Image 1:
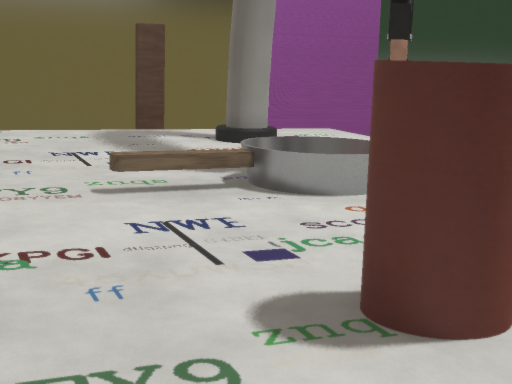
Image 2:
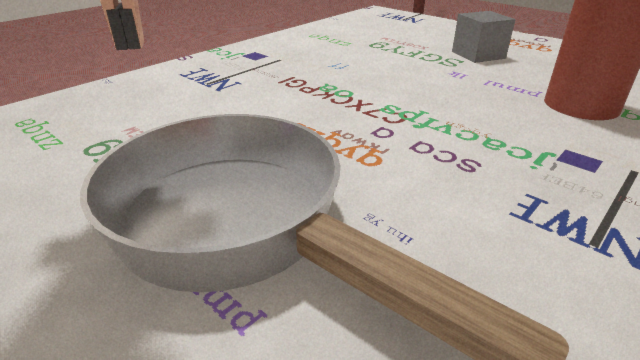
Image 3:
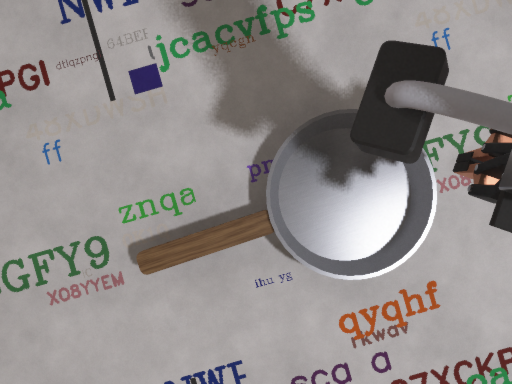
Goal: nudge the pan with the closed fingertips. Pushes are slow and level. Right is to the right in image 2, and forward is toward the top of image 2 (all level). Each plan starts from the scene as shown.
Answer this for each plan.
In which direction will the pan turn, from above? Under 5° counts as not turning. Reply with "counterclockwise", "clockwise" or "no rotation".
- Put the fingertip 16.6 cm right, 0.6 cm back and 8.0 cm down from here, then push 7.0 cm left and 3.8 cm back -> no rotation
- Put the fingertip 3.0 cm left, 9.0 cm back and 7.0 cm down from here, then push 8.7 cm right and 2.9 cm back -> counterclockwise
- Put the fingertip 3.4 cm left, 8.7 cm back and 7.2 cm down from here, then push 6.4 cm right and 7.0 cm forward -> clockwise
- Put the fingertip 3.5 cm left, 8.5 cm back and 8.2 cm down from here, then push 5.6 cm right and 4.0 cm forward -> clockwise
